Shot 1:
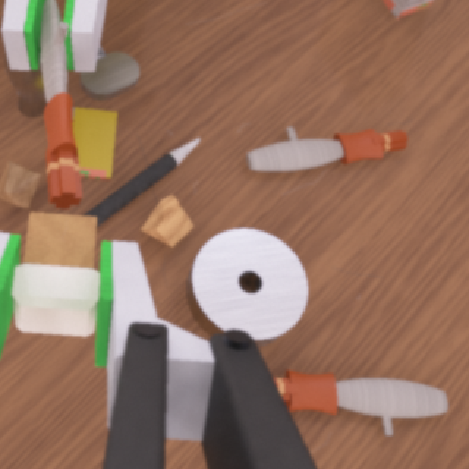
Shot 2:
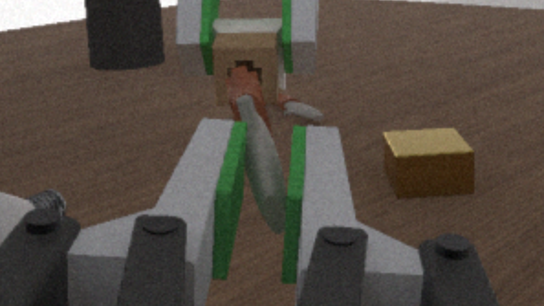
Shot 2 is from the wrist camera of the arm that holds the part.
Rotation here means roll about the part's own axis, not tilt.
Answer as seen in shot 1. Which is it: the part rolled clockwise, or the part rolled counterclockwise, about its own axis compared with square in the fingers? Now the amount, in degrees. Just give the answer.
clockwise, 17.7 degrees

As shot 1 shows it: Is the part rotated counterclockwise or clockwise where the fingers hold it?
clockwise

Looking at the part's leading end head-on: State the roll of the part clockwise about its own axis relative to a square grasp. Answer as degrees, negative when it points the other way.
17.7
